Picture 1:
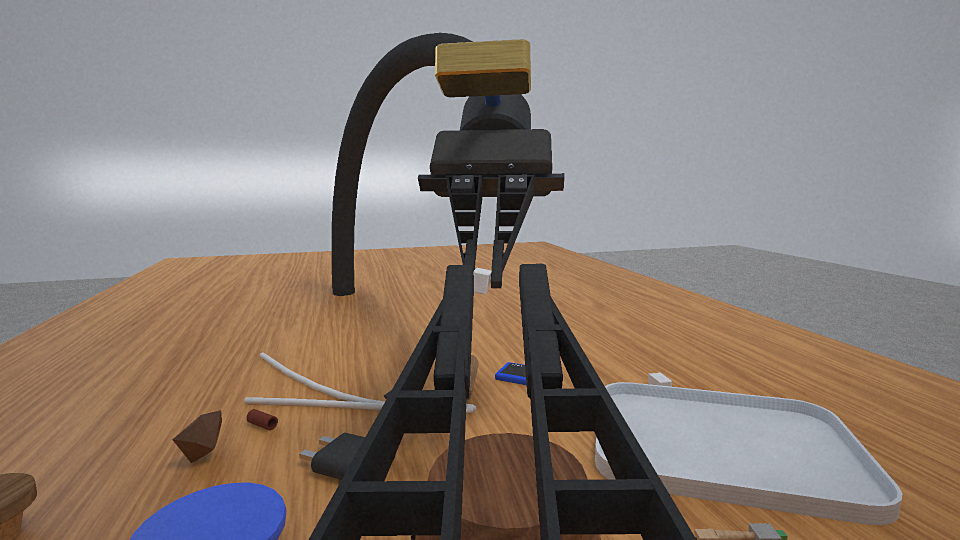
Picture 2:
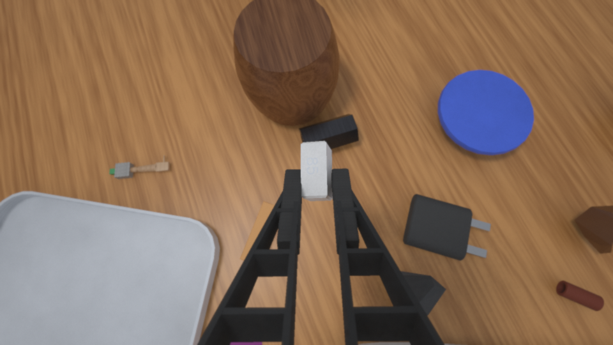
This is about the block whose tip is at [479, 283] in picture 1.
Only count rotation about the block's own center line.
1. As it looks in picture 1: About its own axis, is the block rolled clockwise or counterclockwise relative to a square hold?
clockwise
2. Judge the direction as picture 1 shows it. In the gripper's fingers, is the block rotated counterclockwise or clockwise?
clockwise
